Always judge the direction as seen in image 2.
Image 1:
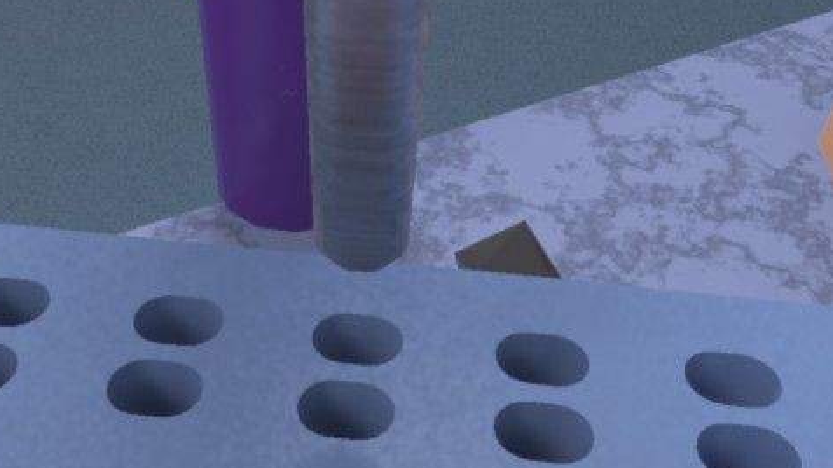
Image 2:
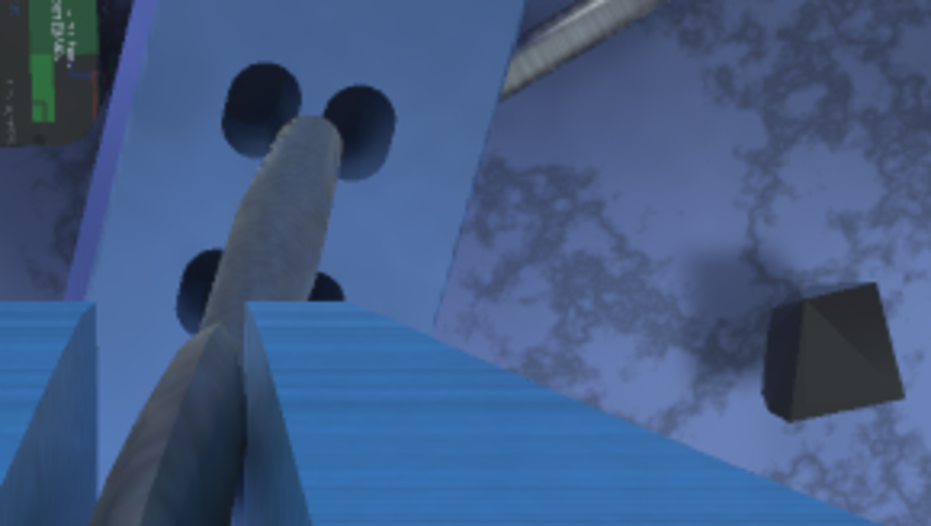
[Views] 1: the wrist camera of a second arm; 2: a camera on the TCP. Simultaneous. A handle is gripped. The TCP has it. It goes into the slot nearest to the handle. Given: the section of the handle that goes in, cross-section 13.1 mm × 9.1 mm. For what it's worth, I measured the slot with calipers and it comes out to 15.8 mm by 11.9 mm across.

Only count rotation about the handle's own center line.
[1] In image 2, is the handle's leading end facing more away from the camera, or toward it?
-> away
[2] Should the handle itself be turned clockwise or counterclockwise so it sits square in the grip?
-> counterclockwise
